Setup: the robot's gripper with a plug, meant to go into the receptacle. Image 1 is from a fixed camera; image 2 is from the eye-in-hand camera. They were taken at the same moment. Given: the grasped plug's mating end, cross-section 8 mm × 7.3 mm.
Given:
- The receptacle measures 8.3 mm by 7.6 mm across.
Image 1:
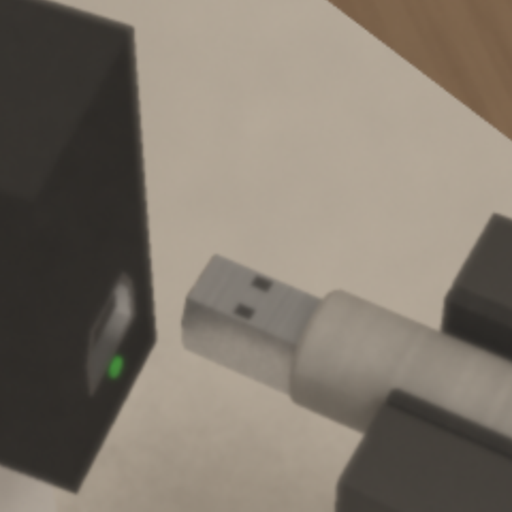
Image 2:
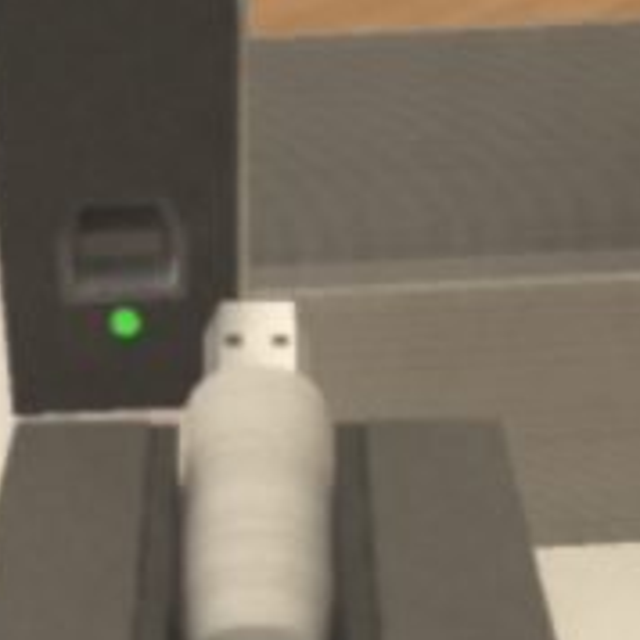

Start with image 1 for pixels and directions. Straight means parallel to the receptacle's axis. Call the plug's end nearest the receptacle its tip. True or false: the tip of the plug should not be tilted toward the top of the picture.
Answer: True
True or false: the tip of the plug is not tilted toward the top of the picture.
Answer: False
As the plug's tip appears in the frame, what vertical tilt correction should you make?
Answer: Tip tilted down
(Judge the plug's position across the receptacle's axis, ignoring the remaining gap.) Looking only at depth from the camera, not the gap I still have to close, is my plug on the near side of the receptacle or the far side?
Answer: It's on the far side.
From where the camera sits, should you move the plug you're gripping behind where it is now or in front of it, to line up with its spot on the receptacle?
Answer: In front
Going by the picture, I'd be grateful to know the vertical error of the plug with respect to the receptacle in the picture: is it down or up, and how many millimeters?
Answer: Up, 6 mm
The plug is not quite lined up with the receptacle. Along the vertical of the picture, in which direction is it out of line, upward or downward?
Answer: Upward
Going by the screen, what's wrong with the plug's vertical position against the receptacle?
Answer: It's high
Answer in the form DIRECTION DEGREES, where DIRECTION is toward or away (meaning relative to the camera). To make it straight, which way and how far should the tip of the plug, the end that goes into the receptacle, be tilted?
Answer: toward 2
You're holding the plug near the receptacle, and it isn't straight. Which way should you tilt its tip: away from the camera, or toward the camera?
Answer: toward
